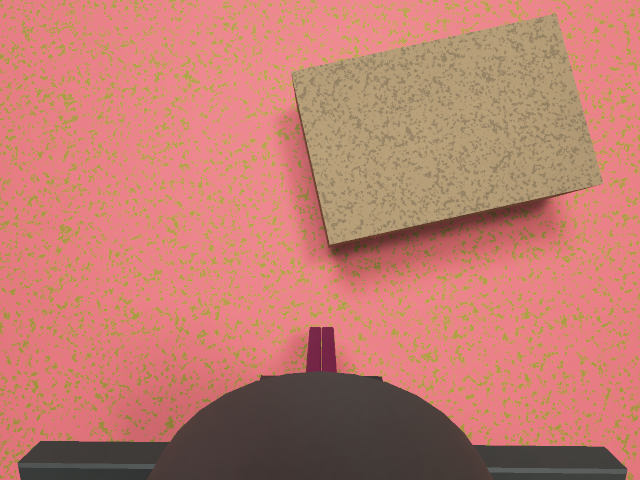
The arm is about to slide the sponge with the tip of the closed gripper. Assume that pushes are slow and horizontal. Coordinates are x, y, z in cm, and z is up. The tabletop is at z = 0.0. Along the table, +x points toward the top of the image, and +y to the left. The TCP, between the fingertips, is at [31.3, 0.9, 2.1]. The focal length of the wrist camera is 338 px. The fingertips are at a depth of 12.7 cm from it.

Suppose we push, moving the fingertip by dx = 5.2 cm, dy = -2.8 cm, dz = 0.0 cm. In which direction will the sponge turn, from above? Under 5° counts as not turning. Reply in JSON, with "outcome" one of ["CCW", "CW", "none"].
{"outcome": "CW"}

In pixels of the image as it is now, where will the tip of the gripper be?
[393, 199]

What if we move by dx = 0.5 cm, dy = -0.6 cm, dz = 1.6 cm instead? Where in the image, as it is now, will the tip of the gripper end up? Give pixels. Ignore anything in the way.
[338, 332]

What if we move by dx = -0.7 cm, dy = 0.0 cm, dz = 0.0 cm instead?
[321, 355]

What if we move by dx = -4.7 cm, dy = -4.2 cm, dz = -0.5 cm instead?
[431, 460]

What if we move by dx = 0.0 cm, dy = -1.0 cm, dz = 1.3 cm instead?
[351, 345]
